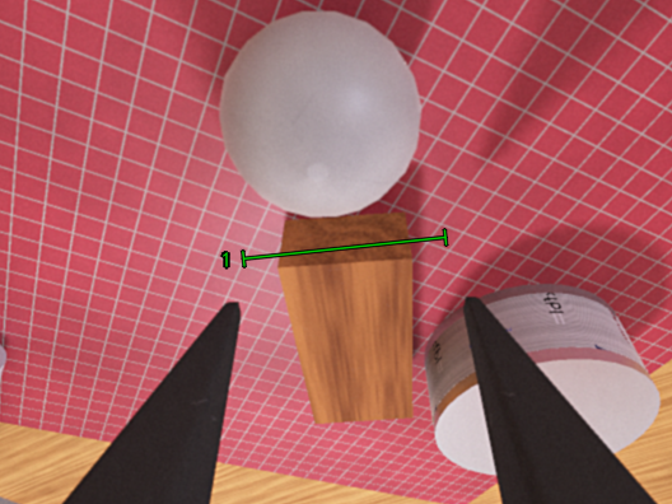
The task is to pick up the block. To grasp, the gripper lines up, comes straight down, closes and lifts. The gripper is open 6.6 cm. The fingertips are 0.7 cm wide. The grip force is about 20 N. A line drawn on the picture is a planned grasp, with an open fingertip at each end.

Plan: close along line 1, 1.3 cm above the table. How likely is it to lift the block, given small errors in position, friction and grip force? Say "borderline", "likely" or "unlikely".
likely
